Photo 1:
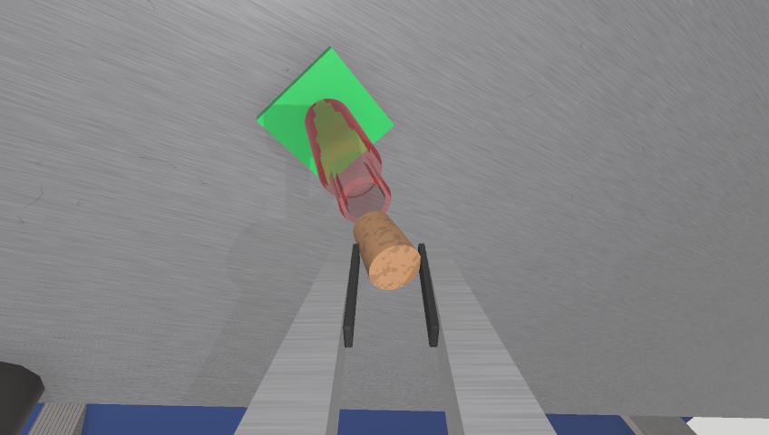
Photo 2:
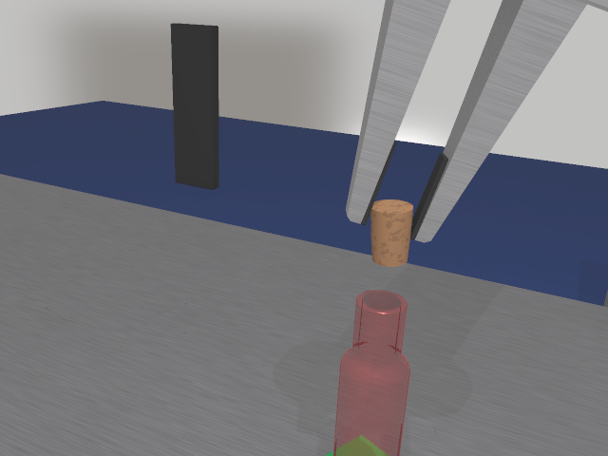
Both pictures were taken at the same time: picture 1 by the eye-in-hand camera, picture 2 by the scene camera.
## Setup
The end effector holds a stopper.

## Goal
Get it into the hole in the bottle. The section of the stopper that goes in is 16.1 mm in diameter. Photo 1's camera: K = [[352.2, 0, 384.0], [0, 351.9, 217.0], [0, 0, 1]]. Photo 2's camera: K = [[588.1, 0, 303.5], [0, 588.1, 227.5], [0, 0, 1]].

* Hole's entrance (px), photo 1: (365, 201)
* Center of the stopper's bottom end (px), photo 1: (372, 228)
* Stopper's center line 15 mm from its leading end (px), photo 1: (386, 252)
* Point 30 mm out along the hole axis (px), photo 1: (385, 244)
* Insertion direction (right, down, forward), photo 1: [-0.27, -0.52, 0.81]
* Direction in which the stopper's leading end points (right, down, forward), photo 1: [-0.32, -0.49, 0.81]
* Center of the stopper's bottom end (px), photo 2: (389, 259)
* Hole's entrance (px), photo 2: (381, 300)
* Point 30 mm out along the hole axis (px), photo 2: (388, 234)
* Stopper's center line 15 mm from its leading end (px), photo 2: (391, 225)
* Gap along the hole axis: 19 mm
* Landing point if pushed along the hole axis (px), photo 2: (385, 300)
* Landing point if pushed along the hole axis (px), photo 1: (361, 203)
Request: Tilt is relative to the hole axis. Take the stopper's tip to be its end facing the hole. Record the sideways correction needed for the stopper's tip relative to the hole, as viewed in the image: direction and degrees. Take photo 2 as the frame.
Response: Left, 3°
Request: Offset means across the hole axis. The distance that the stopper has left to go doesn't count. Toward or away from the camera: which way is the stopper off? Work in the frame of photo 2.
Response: Away from the camera
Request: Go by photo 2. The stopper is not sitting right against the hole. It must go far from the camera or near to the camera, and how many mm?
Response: Near to the camera, by 1 mm.
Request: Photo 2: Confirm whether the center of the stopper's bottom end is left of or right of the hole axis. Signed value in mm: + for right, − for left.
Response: 1
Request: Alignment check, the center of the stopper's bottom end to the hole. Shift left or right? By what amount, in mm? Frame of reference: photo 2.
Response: 1 mm left
